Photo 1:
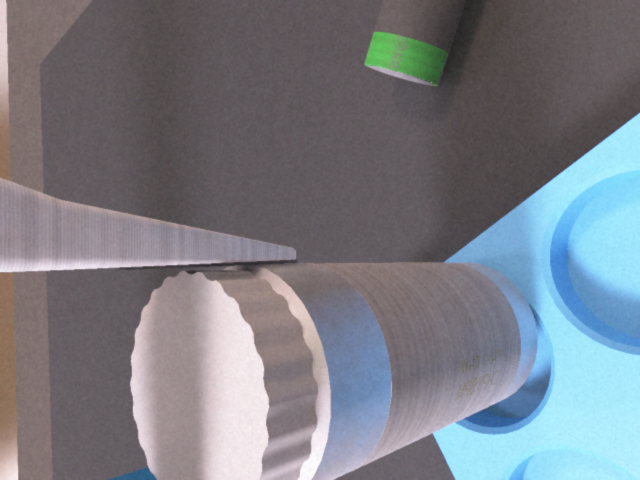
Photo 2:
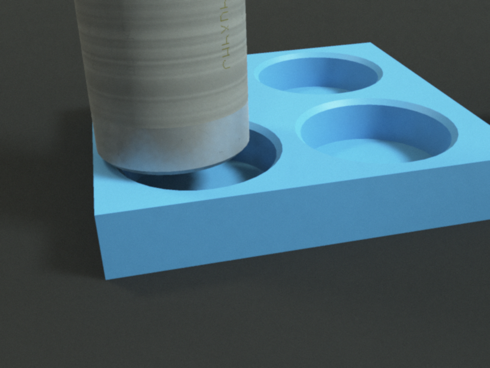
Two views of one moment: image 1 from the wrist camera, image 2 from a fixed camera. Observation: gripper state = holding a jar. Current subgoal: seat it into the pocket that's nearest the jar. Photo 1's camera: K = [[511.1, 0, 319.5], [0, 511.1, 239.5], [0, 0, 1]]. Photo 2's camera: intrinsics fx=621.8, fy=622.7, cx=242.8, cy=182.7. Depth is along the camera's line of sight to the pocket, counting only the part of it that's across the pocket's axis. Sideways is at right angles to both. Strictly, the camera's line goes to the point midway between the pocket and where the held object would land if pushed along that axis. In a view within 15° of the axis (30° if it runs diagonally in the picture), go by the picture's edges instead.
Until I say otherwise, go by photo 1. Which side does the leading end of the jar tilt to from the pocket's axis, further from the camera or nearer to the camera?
Further
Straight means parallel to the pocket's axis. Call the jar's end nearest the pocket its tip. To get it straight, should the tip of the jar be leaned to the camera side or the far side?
Lean it 2.7° to the camera side.
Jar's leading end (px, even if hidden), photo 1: [468, 331]
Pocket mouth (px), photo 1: [475, 354]
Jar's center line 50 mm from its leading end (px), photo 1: [389, 349]
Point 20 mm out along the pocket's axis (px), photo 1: [445, 362]
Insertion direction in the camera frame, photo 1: [0.72, 0.01, 0.70]
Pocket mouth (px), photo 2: [198, 149]
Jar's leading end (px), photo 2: [174, 144]
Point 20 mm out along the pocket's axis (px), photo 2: [194, 93]
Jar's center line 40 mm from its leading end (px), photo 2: [163, 26]
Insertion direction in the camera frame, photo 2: [0.03, 0.87, 0.48]
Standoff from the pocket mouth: 1 mm
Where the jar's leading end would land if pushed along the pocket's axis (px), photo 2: [174, 148]
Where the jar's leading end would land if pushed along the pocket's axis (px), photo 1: [470, 331]
